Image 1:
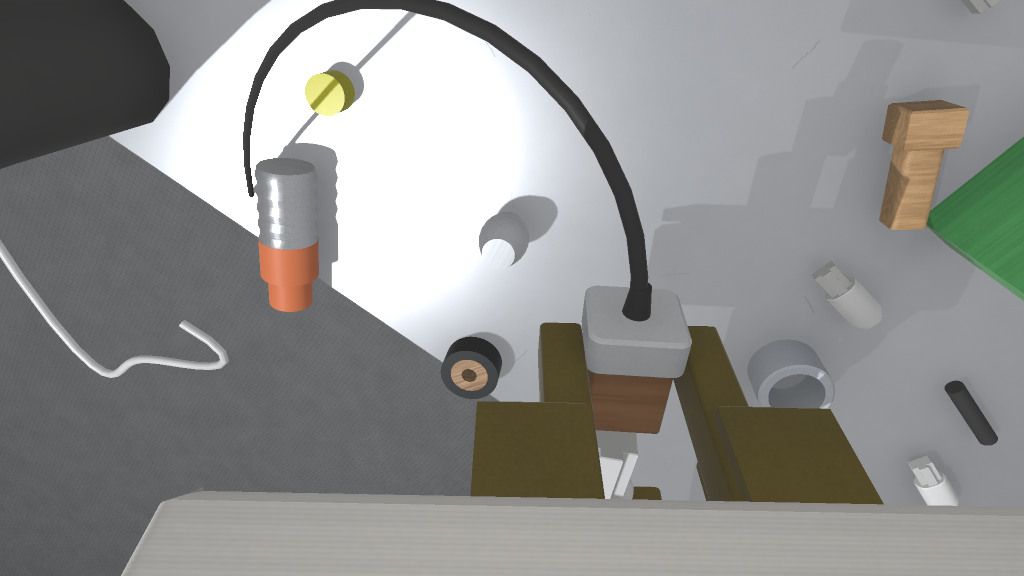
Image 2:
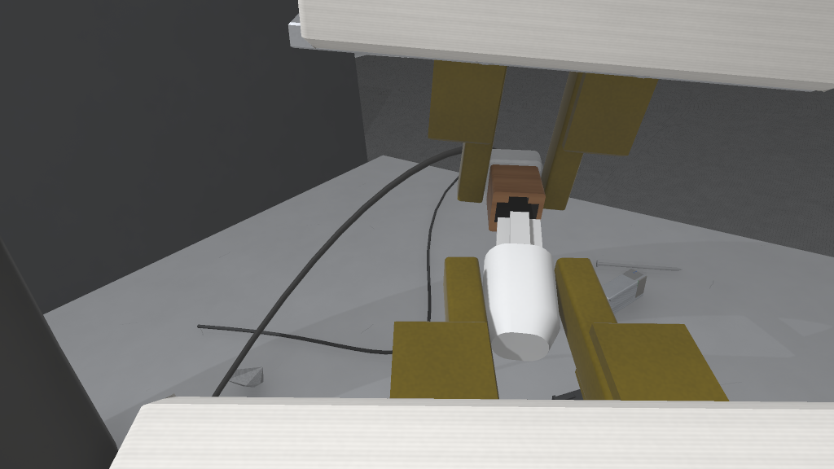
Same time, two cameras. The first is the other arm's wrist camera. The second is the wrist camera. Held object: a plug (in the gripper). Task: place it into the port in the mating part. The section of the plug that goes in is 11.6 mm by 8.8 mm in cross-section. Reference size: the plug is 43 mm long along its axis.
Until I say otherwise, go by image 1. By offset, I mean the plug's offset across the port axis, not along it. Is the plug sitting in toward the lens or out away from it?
in

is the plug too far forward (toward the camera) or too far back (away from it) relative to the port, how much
too far forward, 1.5 mm

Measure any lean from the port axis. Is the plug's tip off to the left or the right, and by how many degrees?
The right, 5°

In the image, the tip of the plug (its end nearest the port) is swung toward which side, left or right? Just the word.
right
